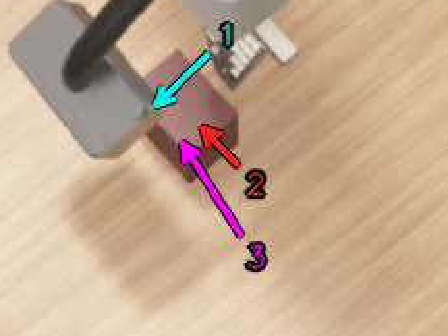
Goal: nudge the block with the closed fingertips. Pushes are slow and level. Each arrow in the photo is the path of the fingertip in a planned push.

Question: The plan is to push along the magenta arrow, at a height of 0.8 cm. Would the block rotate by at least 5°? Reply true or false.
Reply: true
